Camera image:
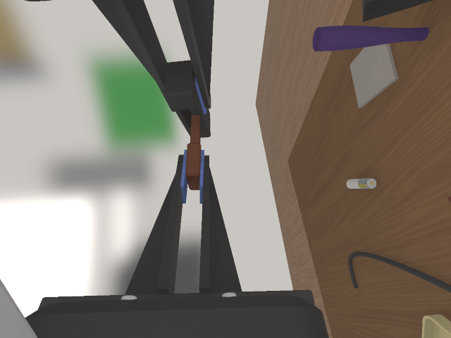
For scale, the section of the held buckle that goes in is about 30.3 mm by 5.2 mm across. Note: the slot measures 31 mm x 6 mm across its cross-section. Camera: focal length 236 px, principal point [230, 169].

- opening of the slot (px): [190, 121]
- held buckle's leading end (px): [196, 126]
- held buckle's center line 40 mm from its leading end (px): [194, 182]
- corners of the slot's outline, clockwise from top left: [179, 109], [189, 108], [199, 131], [191, 131]
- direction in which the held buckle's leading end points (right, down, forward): [-0.01, -0.94, 0.33]
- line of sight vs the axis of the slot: 62 degrees
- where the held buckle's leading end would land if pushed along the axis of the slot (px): [196, 122]

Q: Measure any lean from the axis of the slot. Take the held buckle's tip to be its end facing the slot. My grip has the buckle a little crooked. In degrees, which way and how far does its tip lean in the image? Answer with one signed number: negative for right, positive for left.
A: -2°

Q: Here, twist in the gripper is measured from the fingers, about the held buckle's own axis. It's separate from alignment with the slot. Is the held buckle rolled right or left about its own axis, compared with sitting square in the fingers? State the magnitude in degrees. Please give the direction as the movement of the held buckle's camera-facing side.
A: 0 degrees

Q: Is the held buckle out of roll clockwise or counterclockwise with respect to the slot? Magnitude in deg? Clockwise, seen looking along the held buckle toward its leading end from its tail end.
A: clockwise, 11 degrees

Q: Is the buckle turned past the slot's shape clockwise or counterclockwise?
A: clockwise

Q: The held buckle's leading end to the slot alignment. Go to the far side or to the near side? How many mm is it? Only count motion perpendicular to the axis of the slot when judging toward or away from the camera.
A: near side, 1 mm

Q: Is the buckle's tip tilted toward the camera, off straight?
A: No.
